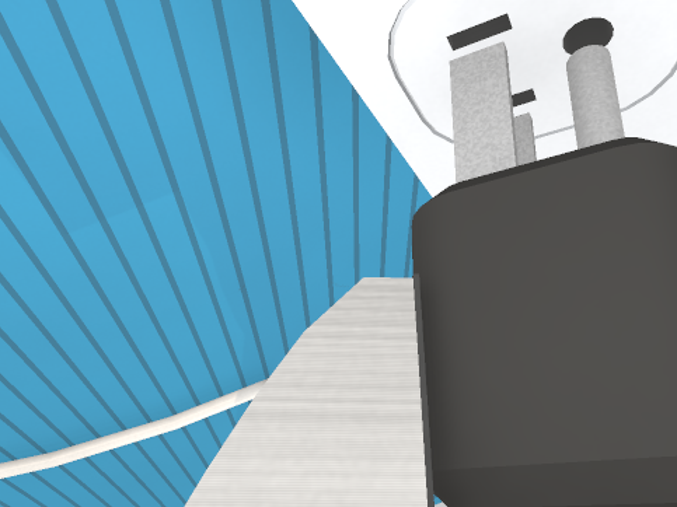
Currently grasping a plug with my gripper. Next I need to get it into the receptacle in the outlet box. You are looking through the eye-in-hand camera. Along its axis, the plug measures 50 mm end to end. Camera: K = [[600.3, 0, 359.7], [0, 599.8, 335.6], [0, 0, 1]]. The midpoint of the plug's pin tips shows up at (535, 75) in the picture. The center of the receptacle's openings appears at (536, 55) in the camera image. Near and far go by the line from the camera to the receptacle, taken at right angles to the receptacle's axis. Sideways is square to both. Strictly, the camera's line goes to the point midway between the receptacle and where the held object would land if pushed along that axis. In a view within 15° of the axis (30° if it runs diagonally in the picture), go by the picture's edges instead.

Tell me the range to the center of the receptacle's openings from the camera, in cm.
8.2 cm
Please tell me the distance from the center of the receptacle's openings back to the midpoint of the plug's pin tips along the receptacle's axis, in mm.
2.8
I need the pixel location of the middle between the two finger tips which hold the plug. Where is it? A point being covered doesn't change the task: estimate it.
(565, 310)
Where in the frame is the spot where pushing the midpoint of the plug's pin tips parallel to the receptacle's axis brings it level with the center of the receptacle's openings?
(533, 57)
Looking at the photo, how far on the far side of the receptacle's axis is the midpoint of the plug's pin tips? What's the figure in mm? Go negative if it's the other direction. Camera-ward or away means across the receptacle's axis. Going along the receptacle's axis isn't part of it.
0.2
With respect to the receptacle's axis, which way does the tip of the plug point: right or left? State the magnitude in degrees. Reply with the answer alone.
0 degrees
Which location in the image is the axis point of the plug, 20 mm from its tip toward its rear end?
(552, 221)
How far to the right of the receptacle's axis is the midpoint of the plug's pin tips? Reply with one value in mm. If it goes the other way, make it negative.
-0.3
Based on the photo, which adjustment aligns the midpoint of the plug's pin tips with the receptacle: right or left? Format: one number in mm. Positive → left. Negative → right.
-0.3
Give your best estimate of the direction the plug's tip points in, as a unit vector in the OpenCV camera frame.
[0.01, -0.94, 0.35]
